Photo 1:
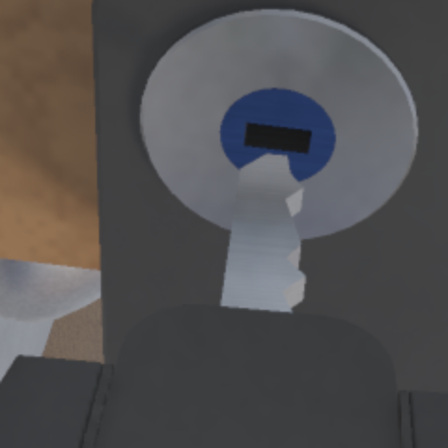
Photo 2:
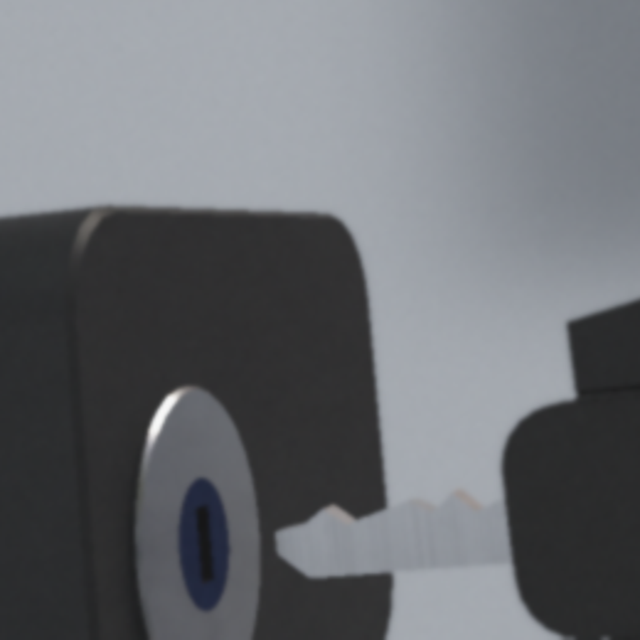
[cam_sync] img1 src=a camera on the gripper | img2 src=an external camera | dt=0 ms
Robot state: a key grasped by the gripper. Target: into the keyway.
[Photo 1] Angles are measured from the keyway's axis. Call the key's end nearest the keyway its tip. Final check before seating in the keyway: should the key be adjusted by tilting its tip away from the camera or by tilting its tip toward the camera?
It should be adjusted by tilting its tip 2° toward the camera.
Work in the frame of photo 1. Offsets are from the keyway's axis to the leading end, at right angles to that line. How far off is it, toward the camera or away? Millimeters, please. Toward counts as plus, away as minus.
+3.1 mm
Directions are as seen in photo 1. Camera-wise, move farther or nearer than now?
Farther
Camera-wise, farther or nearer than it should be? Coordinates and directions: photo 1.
Nearer
